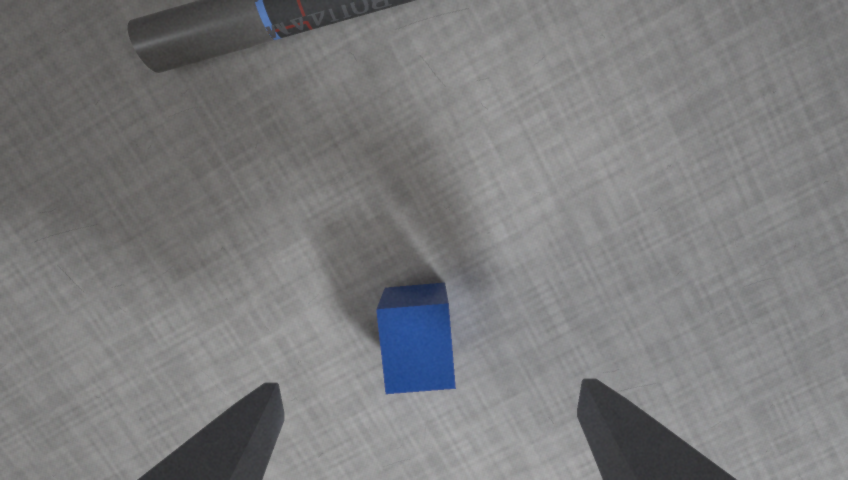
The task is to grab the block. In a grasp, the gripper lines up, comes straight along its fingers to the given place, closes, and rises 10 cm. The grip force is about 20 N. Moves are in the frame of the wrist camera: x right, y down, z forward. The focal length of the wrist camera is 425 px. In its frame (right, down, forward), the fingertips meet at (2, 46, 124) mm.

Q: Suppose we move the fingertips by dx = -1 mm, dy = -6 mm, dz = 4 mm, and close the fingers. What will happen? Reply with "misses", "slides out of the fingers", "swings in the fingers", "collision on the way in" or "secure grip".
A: misses
